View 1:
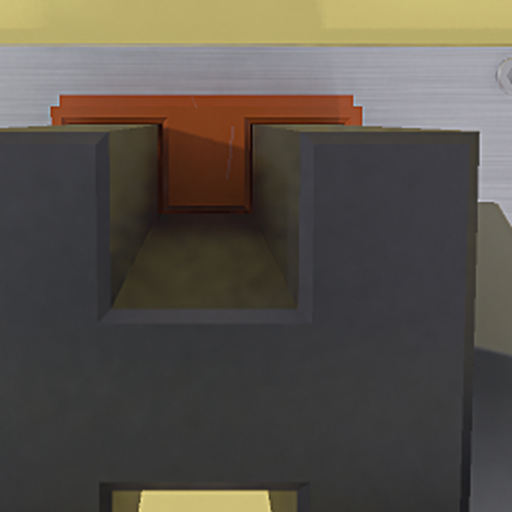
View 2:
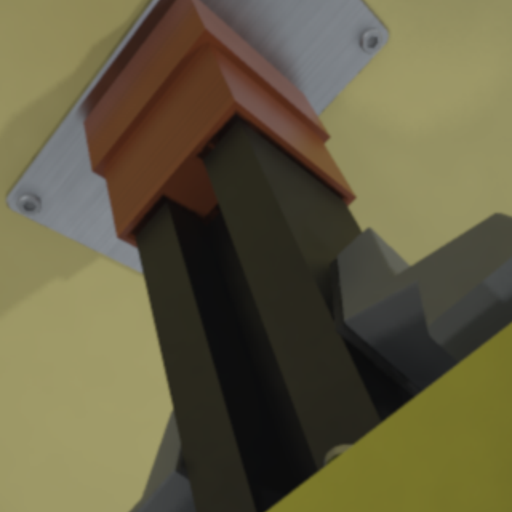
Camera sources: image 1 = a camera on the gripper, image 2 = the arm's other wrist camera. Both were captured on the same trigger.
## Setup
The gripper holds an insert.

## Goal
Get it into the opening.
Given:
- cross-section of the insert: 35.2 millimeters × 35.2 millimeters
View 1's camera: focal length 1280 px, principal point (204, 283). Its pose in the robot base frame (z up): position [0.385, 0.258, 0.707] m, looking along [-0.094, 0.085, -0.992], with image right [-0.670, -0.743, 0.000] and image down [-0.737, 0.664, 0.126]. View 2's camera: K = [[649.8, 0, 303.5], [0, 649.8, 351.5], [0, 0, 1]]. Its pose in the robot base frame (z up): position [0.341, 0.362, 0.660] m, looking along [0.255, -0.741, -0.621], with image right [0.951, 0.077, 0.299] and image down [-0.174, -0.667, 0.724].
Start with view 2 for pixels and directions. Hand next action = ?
It's lined up and straight, so slide it straight in.
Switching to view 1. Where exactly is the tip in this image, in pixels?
(204, 259)
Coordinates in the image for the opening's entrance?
(206, 261)
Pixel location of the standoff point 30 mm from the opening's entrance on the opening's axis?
(206, 291)
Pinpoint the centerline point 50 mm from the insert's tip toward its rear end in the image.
(204, 319)
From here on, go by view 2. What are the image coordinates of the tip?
(243, 217)
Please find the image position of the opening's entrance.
(241, 217)
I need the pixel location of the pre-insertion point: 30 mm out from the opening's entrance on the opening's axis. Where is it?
(277, 305)
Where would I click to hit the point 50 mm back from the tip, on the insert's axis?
(308, 379)
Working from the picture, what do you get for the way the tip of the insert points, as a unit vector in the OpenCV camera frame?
[-0.30, -0.72, 0.62]
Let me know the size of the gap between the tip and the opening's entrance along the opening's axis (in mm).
0 mm
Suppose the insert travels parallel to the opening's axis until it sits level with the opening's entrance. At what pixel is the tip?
(243, 216)
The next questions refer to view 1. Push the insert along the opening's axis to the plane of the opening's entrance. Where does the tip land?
(204, 259)
